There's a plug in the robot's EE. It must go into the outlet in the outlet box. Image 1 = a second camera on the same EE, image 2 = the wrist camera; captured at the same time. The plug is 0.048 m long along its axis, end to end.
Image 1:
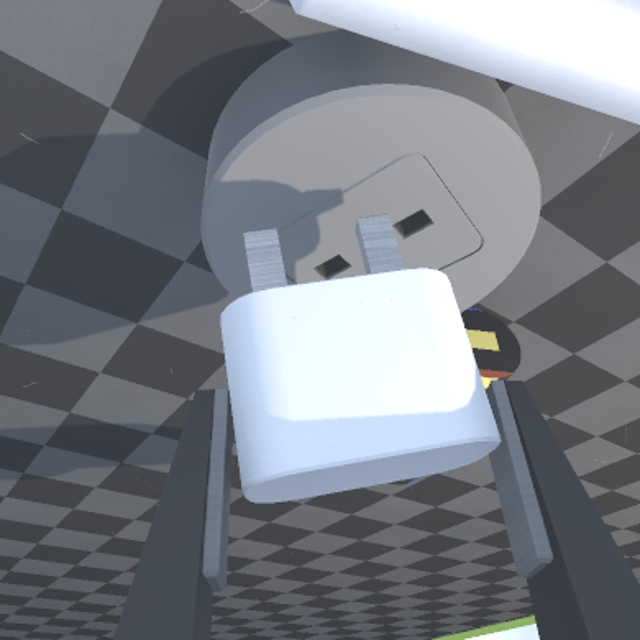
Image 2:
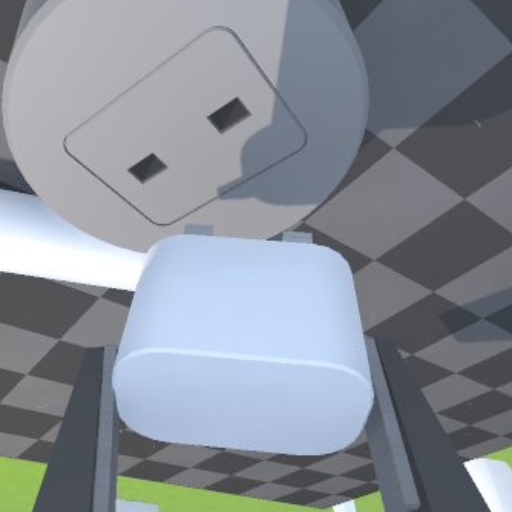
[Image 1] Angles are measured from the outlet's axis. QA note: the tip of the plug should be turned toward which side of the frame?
Right
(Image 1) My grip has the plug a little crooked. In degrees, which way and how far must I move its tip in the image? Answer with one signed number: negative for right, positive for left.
-7°
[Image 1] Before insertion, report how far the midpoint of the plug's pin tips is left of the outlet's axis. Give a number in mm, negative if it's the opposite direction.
11
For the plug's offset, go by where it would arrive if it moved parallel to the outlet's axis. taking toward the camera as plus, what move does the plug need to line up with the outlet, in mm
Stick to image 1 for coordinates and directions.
-18 mm
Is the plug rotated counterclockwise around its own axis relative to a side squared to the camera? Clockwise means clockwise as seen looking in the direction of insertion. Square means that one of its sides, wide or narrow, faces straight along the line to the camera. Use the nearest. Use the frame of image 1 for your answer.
no
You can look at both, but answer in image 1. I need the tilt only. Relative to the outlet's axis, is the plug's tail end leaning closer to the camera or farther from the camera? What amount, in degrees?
13 degrees farther
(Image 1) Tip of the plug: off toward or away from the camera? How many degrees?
Toward, 13°
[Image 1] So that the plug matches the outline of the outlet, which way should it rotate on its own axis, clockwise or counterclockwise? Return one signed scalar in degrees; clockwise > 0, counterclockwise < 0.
-38
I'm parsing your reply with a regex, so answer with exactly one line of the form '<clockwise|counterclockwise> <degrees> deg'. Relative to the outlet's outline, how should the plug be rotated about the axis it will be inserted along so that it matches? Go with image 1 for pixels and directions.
counterclockwise 38 deg
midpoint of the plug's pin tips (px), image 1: [316, 227]
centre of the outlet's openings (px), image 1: [371, 246]
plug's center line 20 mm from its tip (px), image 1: [336, 318]
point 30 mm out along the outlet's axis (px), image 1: [385, 353]
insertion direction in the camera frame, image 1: [-0.04, -0.79, 0.61]
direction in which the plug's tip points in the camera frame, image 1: [-0.18, -0.89, 0.41]
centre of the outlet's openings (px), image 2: [186, 143]
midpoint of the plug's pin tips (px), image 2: [247, 234]
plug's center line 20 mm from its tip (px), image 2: [244, 292]
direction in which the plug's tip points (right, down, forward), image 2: [0.10, -0.66, 0.75]
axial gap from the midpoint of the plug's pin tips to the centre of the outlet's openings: 11 mm
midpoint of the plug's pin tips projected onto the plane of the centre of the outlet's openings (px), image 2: [242, 199]
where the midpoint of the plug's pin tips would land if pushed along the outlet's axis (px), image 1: [314, 189]
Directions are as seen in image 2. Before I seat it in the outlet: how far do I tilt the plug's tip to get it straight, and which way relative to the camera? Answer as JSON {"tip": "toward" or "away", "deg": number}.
{"tip": "toward", "deg": 13}
